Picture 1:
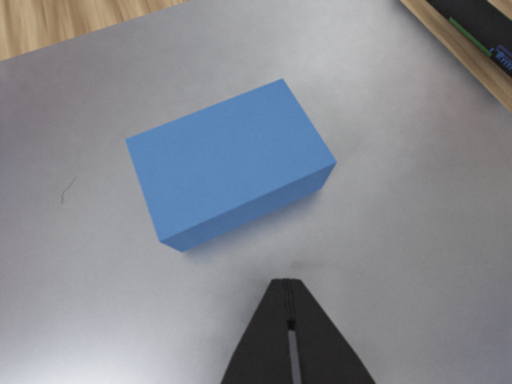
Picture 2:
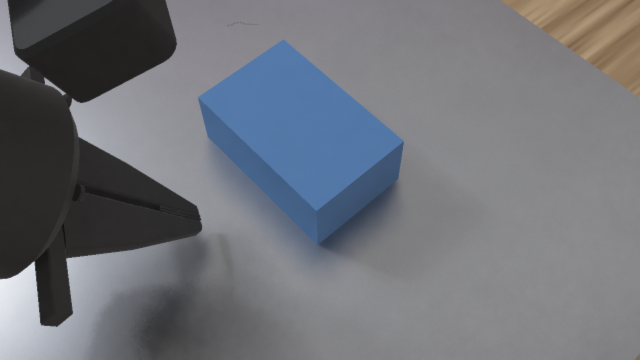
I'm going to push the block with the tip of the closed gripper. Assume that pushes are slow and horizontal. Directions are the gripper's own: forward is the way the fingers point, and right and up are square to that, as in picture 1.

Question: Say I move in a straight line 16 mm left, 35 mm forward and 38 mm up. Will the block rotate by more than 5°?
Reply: Yes

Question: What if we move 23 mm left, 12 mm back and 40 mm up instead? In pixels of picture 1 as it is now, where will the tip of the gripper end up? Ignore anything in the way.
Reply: (213, 195)

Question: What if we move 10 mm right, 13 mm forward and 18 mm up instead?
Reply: (311, 223)
